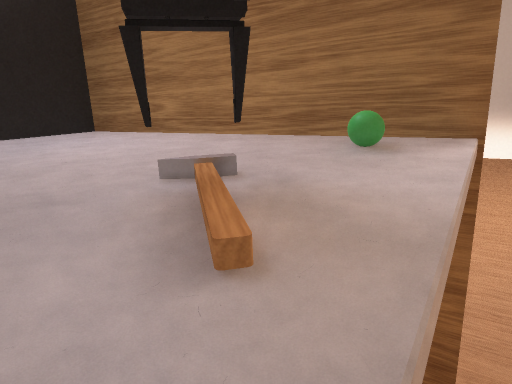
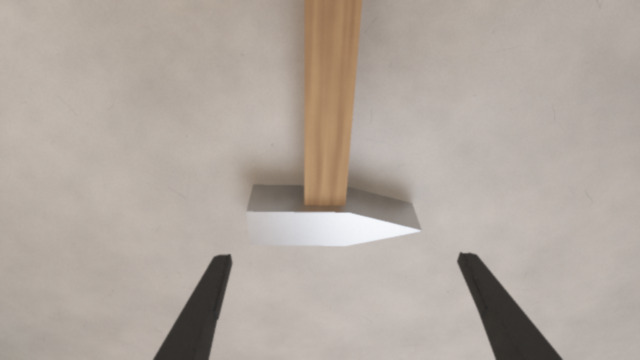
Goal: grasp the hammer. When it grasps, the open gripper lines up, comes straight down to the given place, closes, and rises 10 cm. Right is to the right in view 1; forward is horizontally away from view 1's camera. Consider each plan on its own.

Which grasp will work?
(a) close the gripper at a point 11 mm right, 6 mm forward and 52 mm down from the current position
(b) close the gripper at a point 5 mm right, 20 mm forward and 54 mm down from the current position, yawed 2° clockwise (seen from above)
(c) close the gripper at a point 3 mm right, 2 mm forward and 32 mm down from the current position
(a)
